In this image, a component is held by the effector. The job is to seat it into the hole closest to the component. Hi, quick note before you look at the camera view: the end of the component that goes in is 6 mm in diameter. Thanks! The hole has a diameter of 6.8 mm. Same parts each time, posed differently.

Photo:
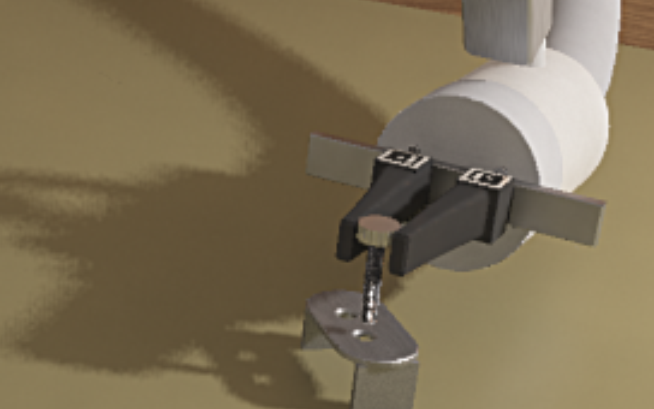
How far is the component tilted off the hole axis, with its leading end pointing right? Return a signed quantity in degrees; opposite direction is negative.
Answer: 1
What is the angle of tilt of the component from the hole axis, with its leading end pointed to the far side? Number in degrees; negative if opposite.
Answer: 1
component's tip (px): (367, 320)
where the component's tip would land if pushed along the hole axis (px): (366, 333)
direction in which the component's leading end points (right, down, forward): [-0.08, 0.86, 0.50]

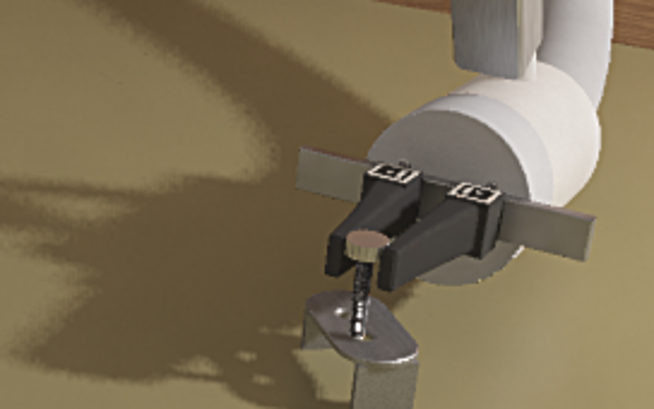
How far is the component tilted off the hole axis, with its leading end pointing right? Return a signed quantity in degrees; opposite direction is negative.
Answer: 0
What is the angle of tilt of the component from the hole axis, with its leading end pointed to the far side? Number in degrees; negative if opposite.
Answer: 2
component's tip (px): (356, 334)
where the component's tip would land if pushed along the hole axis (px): (355, 338)
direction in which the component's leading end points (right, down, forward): [-0.09, 0.86, 0.51]

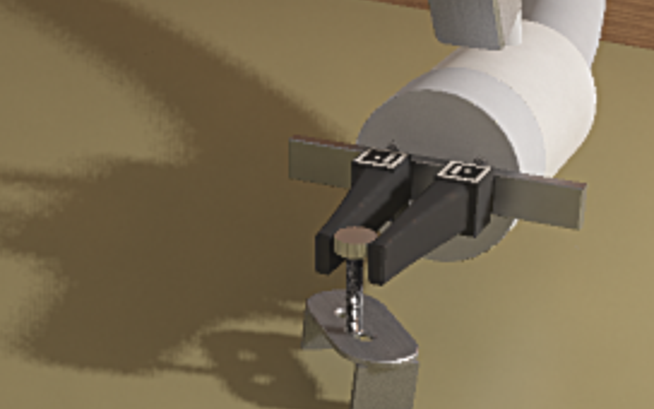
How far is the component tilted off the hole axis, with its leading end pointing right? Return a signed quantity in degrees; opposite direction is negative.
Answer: 5
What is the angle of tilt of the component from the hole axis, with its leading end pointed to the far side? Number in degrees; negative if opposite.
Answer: 2
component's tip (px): (353, 331)
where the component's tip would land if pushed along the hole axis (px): (353, 332)
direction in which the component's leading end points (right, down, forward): [0.00, 0.86, 0.51]
